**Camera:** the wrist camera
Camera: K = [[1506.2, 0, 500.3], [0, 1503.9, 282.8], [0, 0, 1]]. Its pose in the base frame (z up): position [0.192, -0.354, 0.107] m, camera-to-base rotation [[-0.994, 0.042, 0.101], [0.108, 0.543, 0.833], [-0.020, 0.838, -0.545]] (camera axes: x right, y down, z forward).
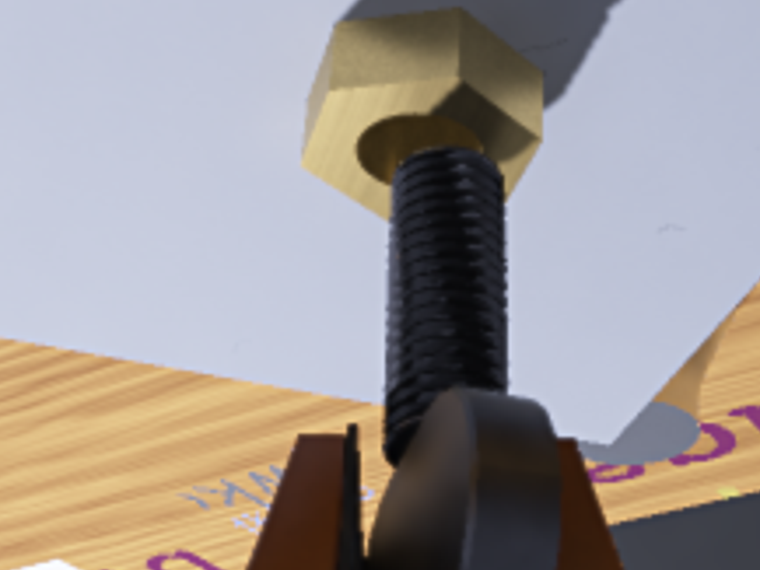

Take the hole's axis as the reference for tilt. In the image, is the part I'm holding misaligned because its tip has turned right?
No
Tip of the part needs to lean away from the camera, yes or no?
No
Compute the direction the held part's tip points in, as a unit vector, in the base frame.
[0.05, 0.08, -1.00]
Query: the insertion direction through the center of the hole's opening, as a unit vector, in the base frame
[0.00, 0.00, -1.00]
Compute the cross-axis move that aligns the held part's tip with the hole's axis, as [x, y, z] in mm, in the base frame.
[2.0, -0.4, 0.0]
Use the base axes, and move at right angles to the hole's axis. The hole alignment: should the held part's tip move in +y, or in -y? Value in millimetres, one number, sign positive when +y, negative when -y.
-0.4
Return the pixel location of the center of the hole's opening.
(419, 153)
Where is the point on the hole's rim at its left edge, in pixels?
(355, 150)
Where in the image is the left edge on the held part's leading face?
(392, 179)
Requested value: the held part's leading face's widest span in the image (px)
111 px
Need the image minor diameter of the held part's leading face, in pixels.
74 px
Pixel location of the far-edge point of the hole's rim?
(418, 191)
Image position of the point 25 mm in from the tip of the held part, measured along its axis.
(446, 496)
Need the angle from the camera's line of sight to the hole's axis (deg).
52°
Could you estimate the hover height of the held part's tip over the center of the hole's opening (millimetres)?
2.2 mm
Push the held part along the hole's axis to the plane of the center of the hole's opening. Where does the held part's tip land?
(449, 155)
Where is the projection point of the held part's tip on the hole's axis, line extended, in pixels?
(418, 179)
